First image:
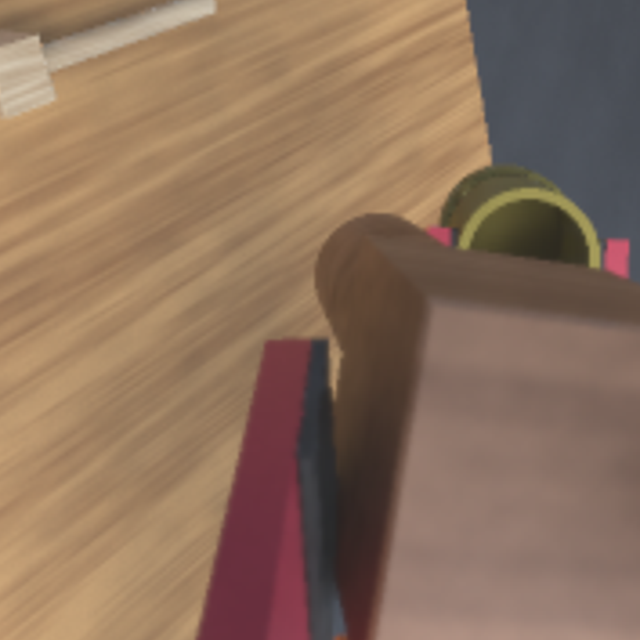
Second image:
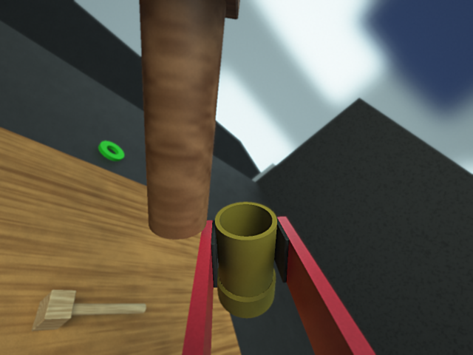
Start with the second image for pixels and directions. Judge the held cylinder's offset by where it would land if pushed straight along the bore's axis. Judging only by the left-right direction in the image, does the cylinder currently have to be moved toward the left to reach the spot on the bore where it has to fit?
No
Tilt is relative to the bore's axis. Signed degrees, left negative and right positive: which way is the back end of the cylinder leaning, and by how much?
+8.9°
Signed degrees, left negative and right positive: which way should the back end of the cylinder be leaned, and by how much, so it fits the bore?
-8.9°
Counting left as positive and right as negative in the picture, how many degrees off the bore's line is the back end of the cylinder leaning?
-8.9°
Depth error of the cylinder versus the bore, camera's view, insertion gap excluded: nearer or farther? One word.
nearer
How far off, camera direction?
2.1 mm too close to the camera.
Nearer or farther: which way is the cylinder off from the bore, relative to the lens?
Nearer
